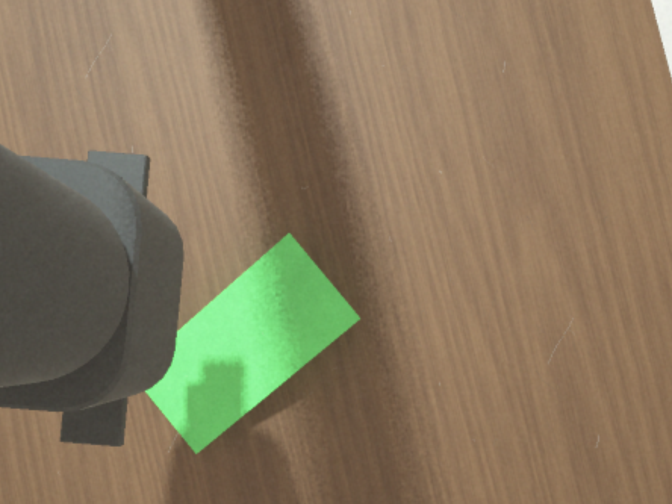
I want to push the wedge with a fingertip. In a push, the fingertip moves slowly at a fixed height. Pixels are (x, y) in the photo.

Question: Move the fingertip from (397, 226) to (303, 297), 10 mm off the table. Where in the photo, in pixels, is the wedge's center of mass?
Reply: (265, 328)

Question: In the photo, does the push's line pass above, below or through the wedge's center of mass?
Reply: Through it

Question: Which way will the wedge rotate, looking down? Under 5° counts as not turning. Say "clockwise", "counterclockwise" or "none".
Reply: none
